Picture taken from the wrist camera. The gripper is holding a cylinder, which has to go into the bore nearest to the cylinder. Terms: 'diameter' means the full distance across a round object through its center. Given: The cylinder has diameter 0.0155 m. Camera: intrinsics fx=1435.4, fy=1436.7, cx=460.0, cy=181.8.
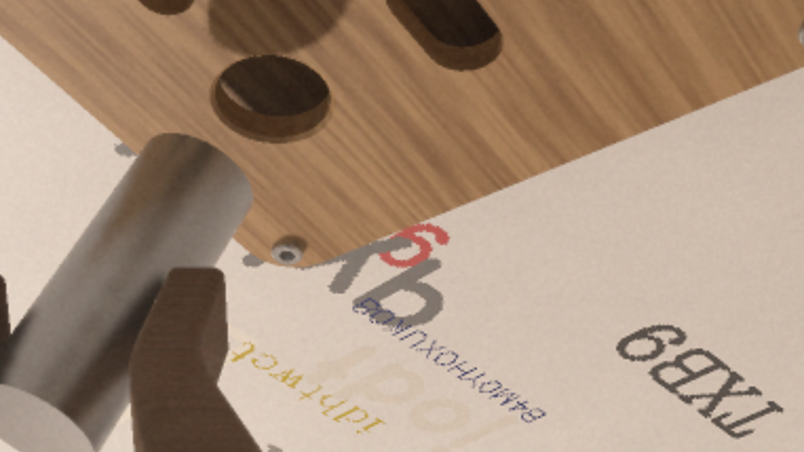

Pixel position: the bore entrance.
(272, 100)

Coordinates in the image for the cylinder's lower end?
(197, 177)

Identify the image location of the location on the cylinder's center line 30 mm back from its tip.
(76, 359)

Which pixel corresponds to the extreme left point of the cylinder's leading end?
(143, 153)

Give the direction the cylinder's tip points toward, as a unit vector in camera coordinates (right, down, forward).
[0.35, -0.70, 0.63]

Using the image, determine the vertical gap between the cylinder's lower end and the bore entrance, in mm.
15.8 mm

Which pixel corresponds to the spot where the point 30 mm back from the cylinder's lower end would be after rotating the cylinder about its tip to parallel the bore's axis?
(167, 373)

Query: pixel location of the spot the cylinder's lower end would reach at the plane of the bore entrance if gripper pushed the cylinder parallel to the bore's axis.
(211, 90)

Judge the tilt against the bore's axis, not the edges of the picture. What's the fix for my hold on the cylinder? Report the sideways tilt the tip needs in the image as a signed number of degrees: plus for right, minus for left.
-20.4°

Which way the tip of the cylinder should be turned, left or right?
It should be turned to the left.

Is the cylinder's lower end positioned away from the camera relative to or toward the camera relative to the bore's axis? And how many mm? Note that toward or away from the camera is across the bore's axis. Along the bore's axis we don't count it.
toward, 0.3 mm
